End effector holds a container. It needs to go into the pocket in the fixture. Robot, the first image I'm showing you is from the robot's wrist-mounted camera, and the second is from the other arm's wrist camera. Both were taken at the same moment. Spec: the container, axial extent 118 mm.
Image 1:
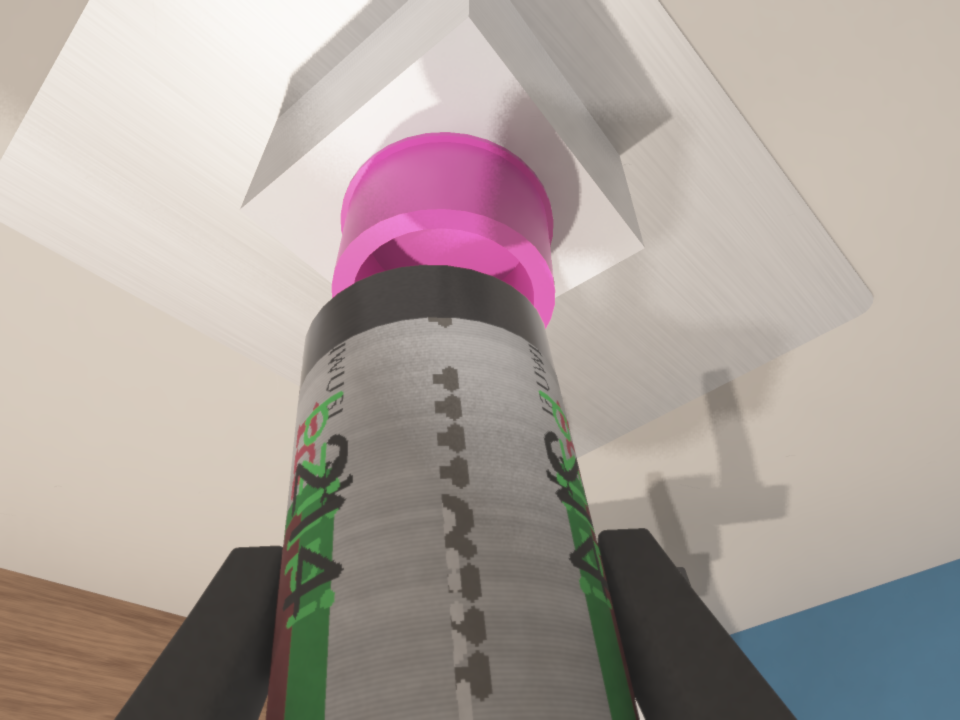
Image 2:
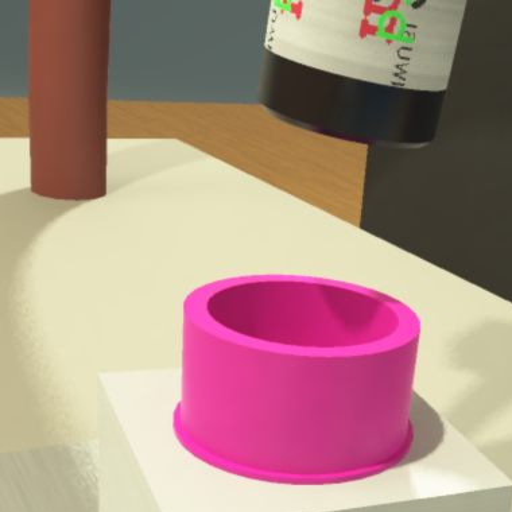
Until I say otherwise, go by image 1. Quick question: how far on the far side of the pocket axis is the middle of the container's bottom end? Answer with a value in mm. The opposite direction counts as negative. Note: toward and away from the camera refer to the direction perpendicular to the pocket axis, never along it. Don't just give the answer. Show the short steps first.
Image 1: leading end at (427, 352), pocket at (443, 302)
Image 2: leading end at (346, 123), pocket at (304, 311)
Let g be the gap along the axis, d the offset away from image 1's camera, and s the offset to the right in image 1
s ≈ -3.3 mm
In image 1 it looks 10.5 mm out along the axis: 0.68 g + 0.74 d + 0.01 s = 10.5
In image 2 it looks 53.1 mm out along the axis: 0.94 g - 0.31 d - 0.12 s = 53.1
Solving: g = 46.6 mm, d = -28.6 mm
So: -28.6
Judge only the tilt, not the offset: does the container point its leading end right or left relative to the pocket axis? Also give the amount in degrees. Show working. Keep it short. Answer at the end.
Leading end at (427, 352)
50 mm back along its center line: (443, 580)
If it were straight, that would be at (411, 581)
The difference has a component of 31.9 px right
At about 6.31 px/mm, that's 31.9 / 6.31 = 5.1 mm
Its back end leans asin(5.1 / 50) = 6° that way, so its leading end points left
So: 6 degrees left
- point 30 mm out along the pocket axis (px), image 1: (440, 381)
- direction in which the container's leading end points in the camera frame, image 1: [-0.10, -0.73, 0.67]
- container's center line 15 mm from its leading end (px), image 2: (356, 68)
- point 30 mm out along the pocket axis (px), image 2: (312, 202)
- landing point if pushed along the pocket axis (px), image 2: (331, 282)
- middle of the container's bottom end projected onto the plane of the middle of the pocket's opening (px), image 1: (436, 220)
